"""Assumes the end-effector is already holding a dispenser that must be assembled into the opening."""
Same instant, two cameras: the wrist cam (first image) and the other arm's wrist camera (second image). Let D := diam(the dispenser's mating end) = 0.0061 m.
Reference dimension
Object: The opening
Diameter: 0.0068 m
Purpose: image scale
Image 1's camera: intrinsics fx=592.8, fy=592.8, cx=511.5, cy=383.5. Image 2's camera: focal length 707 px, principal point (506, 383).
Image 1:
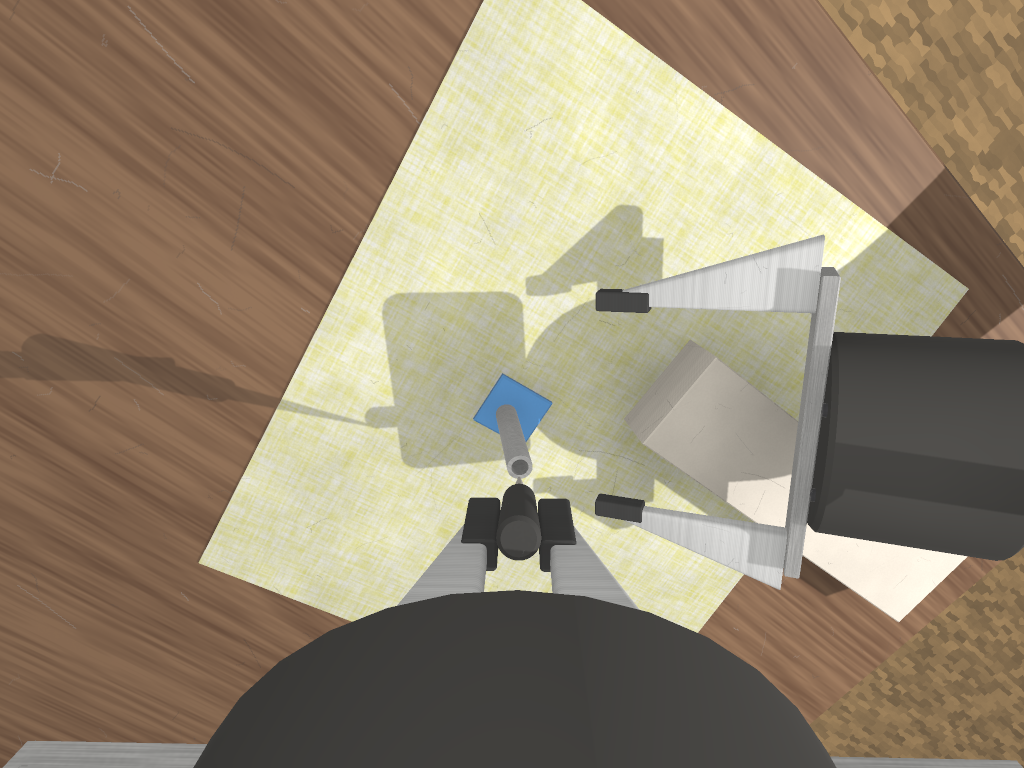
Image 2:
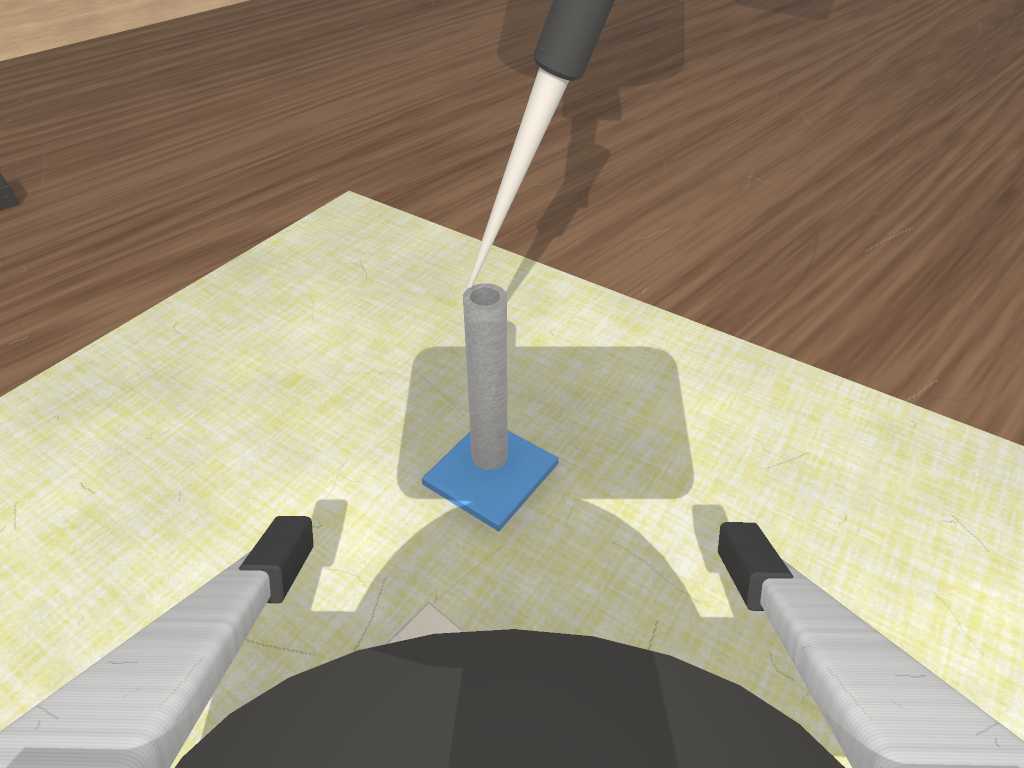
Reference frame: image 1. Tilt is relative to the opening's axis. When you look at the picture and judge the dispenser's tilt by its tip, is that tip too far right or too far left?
The tip is too far right.
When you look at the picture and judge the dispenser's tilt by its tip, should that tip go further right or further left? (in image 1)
The tip should go further left.
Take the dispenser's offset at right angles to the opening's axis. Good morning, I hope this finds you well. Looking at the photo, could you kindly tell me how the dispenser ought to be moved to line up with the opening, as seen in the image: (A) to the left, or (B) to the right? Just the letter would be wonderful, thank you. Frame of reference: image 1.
B
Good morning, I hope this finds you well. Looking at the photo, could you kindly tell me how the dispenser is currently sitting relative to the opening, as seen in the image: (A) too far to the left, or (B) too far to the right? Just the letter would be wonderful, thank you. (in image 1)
A
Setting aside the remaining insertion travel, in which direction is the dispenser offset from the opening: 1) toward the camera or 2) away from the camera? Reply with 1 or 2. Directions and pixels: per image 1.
2
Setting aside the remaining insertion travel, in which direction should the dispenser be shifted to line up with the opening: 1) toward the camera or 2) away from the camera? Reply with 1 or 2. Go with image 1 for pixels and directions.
1
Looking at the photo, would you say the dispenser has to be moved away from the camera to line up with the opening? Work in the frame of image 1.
No
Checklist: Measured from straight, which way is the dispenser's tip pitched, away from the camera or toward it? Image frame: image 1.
The tip is pitched 22° away from the camera.
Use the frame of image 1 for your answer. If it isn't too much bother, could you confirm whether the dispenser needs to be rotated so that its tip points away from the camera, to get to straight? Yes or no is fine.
No
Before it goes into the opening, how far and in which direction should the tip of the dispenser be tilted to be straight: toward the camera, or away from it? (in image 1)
22° toward the camera
